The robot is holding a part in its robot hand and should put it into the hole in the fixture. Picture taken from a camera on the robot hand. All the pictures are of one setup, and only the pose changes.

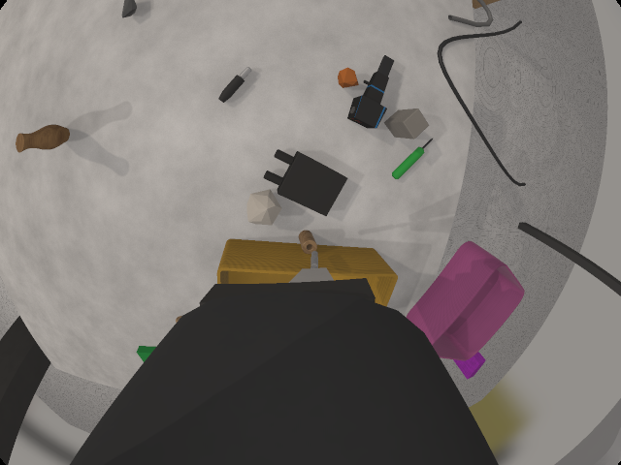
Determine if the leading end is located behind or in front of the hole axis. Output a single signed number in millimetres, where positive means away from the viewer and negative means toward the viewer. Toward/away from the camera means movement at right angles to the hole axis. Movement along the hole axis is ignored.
-0.8

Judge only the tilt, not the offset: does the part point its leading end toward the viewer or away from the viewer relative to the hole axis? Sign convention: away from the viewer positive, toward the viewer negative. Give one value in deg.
13

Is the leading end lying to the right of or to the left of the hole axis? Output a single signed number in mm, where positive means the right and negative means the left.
1.9
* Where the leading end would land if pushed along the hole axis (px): (311, 245)
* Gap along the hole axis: 14.4 mm

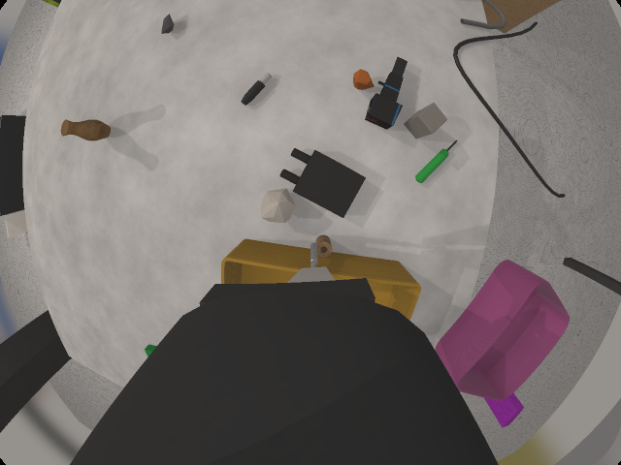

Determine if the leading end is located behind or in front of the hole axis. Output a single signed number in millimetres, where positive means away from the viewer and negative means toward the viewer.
-4.5

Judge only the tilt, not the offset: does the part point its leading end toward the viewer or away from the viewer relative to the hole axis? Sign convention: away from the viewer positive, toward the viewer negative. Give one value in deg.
-7

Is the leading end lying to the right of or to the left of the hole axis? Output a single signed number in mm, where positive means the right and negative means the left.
-8.0
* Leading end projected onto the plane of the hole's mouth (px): (313, 245)

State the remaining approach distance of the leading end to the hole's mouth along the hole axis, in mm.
Unclear from this far: probably 0 to 11 mm. A closer look would settle it.

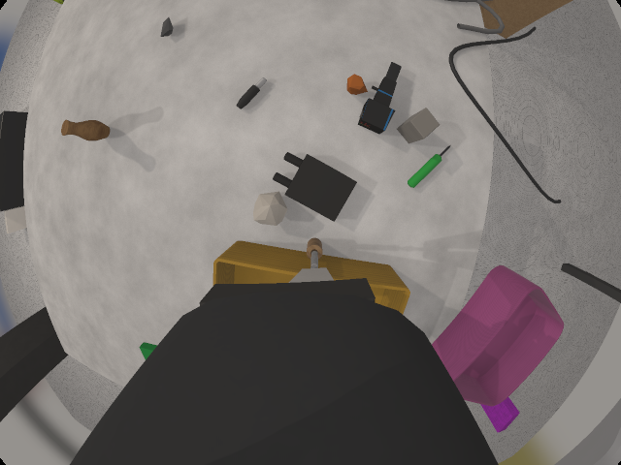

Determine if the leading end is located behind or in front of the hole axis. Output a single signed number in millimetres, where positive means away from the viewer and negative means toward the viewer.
0.1

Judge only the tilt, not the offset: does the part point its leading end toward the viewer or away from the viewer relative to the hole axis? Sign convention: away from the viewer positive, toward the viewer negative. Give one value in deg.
-1

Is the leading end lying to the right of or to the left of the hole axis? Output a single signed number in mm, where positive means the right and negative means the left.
0.1
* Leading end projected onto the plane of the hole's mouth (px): (314, 253)

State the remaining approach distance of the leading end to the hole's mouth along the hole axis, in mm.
Unclear from this far: probably 0 to 13 mm. A closer look would settle it.

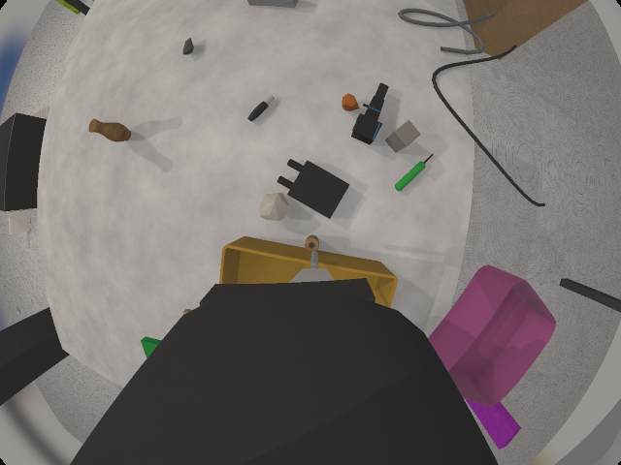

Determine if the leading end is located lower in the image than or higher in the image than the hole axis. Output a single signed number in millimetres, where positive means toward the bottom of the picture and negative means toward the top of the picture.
1.5

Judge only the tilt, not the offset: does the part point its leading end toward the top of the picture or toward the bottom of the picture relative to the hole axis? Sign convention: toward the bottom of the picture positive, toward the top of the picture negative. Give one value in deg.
-7

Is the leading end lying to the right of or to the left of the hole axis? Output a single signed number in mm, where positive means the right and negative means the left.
2.8
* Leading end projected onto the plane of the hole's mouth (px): (314, 247)

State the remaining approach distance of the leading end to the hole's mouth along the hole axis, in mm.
Unclear when looking along the axis: probably 17 to 40 mm. A look from the side would settle it.

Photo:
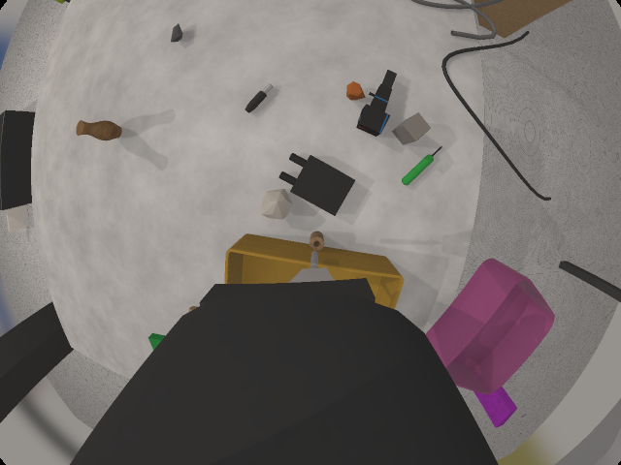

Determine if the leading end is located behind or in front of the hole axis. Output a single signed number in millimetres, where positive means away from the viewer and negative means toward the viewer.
1.0

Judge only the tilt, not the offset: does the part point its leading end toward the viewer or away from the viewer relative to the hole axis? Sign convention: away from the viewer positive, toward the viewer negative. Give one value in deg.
0

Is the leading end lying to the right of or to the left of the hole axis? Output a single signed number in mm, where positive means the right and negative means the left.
-2.1
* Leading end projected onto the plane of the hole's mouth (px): (314, 245)

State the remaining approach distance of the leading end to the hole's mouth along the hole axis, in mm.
Unclear from this far: probably 13 to 36 mm. A closer look would settle it.

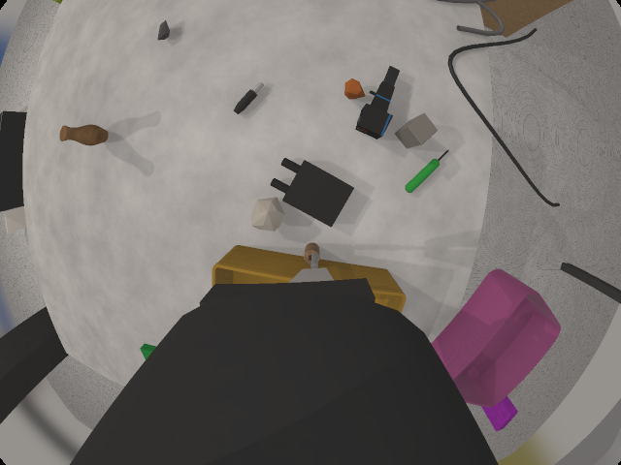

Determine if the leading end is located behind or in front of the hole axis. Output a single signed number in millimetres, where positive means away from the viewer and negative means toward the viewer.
-4.0

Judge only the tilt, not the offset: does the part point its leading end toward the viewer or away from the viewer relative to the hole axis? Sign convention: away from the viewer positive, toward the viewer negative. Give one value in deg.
1

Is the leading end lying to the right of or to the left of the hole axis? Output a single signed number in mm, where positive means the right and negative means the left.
2.4
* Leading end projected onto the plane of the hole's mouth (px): (314, 253)
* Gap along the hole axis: 3.0 mm

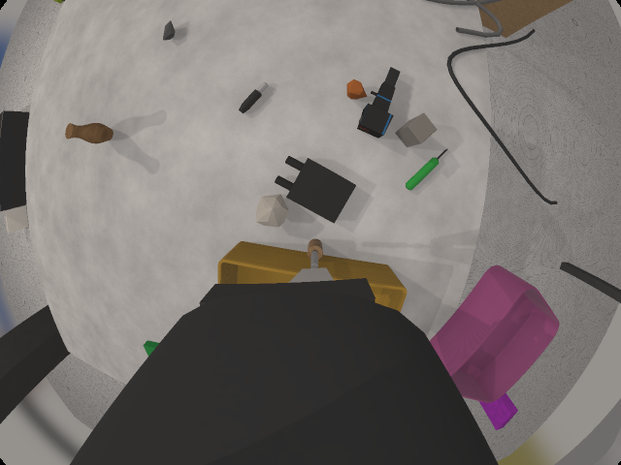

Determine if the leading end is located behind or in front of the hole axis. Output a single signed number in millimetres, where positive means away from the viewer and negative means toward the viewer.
-2.9

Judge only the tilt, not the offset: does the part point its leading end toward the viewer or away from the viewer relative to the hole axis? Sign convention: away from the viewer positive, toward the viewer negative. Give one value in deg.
0

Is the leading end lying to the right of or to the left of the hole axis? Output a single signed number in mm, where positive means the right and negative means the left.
-0.4
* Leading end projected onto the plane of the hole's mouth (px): (314, 250)

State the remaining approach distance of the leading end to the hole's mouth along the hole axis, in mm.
Unclear from this far: probably 0 to 21 mm. A closer look would settle it.

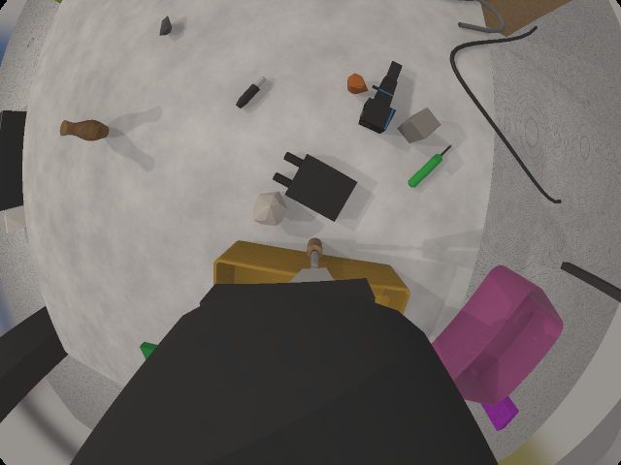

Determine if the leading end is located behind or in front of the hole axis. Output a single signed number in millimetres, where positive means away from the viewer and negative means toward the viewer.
0.0

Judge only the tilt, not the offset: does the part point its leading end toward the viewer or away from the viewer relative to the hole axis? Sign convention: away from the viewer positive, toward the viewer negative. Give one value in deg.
0

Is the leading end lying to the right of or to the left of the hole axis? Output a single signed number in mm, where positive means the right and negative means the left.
0.0
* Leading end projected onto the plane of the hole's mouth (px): (314, 253)

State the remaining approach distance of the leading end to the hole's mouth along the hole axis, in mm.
Unclear from this far: probably 0 to 13 mm. A closer look would settle it.
